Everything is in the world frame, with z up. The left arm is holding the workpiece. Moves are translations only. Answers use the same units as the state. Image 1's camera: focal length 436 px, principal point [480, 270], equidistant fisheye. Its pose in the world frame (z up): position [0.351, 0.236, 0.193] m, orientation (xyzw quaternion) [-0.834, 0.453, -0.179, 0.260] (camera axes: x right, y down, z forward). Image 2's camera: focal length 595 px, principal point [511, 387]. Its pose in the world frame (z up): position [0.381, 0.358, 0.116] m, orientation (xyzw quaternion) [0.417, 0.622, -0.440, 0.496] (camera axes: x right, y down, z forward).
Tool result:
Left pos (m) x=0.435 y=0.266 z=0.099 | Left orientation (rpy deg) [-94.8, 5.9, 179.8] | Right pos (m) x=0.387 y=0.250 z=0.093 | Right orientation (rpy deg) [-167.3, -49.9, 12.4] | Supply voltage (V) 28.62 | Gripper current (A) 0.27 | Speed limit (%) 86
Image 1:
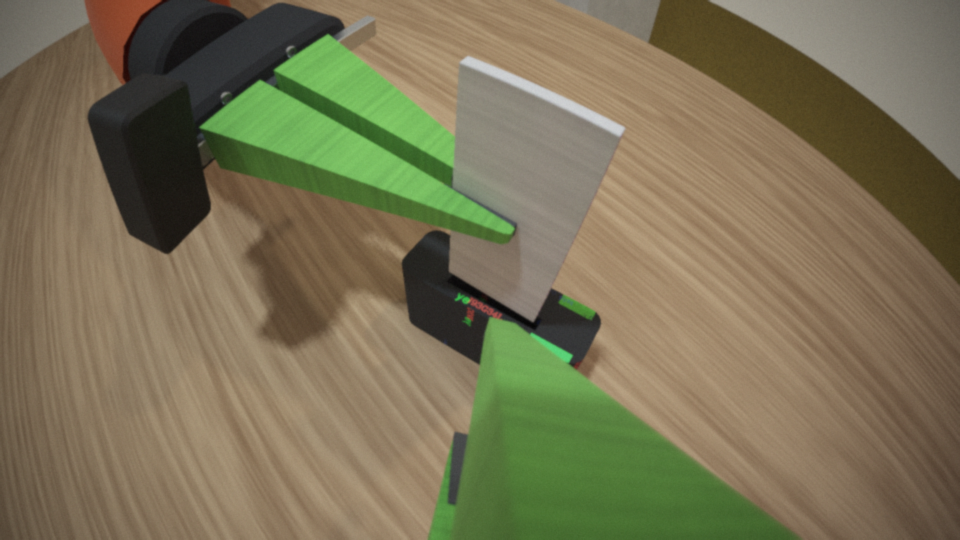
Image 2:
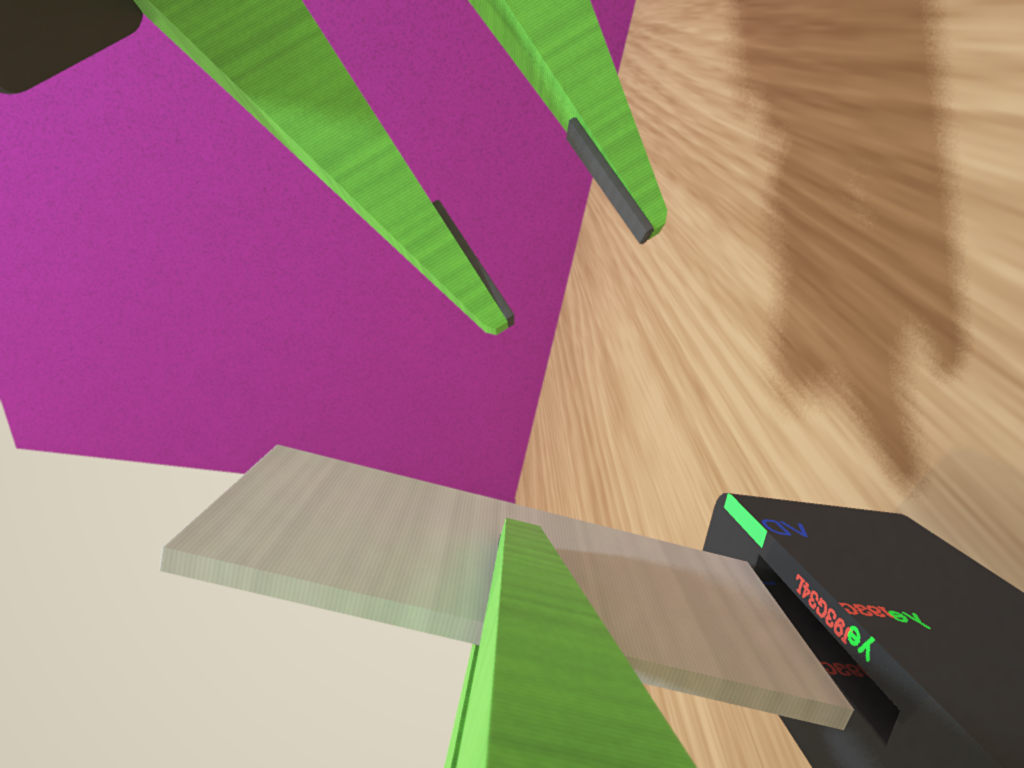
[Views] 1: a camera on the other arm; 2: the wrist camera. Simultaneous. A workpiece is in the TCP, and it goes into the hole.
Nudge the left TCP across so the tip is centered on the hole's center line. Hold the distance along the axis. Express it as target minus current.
x=0.000 y=-0.001 z=0.000
